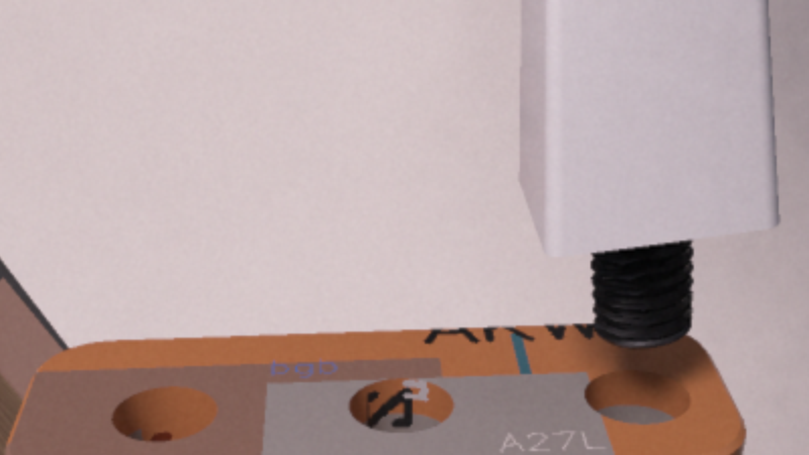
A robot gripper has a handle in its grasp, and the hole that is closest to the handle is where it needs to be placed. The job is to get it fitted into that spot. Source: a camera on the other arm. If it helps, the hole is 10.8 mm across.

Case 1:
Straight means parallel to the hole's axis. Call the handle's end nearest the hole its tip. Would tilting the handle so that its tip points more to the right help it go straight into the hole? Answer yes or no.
no
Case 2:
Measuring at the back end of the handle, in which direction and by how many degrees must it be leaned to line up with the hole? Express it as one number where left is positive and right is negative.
-6°
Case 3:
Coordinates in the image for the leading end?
(642,327)
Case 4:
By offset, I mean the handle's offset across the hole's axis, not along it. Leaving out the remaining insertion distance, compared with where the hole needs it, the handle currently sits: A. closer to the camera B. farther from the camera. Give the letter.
B
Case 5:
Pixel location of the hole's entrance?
(637,396)
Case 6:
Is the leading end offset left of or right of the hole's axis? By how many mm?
0.2 mm left
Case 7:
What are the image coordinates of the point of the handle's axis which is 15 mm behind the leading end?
(640,185)
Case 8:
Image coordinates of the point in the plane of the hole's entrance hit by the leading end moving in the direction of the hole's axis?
(636,387)
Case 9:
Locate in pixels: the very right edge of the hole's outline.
(690,401)
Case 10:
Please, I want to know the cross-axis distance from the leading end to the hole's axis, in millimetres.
1.8
